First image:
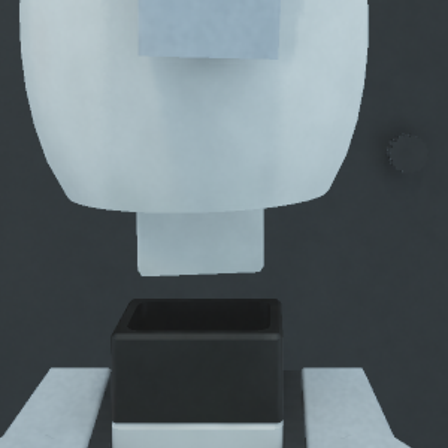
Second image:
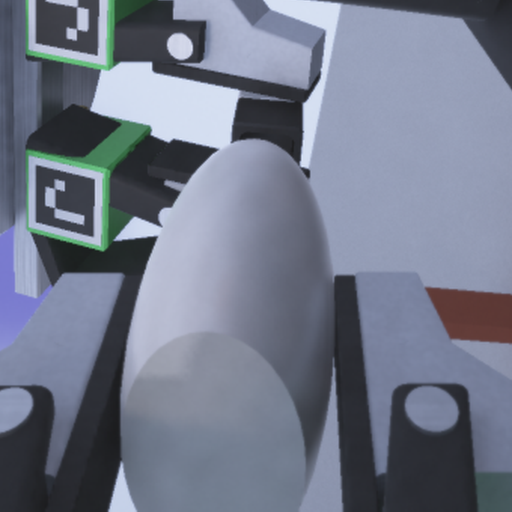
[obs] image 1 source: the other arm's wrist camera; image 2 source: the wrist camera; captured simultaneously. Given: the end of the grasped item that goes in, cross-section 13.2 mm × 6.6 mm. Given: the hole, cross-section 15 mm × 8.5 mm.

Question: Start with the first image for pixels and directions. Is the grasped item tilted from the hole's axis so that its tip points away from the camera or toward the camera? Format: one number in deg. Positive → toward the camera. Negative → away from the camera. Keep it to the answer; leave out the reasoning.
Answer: -3.1
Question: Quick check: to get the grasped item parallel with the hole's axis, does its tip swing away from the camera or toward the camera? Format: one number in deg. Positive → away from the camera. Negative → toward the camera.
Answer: -3.1
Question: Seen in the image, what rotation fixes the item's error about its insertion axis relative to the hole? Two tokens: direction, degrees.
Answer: clockwise 5.7
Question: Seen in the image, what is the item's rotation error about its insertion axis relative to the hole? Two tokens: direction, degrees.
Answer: anticlockwise 5.7
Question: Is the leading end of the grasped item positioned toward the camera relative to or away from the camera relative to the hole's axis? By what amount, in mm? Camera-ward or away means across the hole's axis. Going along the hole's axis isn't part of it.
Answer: 0.2 mm away
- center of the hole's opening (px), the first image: x=201, y=315
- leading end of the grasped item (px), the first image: x=201, y=263
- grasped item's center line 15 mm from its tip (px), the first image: x=199, y=127
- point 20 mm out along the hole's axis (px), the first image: x=200, y=133
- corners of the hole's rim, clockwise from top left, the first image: x=139, y=301, x=269, y=301, x=270, y=330, x=124, y=330
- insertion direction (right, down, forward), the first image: [0.00, 1.00, 0.06]
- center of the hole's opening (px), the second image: x=263, y=177
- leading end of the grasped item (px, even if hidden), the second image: x=262, y=197
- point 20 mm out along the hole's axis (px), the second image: x=255, y=259
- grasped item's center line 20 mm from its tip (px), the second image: x=245, y=289
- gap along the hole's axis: 5.7 mm
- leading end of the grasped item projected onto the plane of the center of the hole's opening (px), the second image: x=264, y=177
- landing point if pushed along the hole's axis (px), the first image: x=201, y=314
